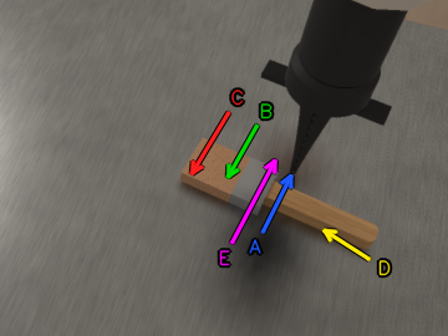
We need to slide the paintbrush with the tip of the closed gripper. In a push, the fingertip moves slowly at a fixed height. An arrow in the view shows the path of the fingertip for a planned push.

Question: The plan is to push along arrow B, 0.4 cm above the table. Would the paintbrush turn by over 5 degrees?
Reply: Yes
